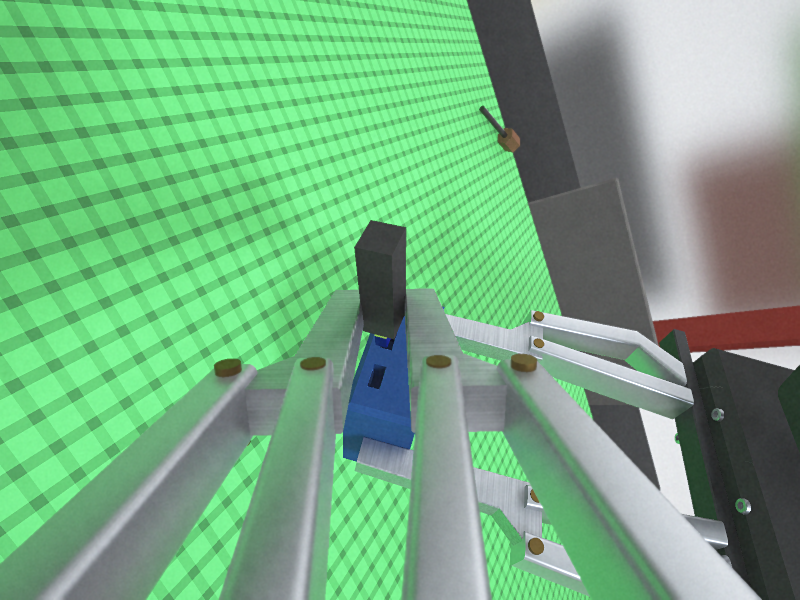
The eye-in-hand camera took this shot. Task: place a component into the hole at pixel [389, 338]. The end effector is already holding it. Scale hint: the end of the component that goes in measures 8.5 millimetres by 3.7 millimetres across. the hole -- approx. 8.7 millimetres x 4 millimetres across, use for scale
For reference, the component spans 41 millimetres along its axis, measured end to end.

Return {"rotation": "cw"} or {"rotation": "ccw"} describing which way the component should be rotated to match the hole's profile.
{"rotation": "ccw"}

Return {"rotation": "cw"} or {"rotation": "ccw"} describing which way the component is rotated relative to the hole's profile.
{"rotation": "cw"}

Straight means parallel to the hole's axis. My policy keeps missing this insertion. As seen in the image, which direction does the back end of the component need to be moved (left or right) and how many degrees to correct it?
Right, 6 degrees

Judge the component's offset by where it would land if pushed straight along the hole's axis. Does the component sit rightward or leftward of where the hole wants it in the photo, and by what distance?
Leftward, 1.2 mm

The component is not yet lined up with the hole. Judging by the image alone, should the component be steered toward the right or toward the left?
Toward the right

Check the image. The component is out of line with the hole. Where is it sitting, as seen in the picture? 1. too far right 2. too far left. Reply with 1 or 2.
2

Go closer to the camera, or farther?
Farther.

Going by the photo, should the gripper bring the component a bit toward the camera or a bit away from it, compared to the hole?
A bit away from the camera, 9.0 mm.

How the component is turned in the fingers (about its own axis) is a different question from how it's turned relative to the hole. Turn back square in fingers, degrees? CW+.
-19°

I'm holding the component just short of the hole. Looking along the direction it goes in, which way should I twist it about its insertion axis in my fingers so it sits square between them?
Counterclockwise
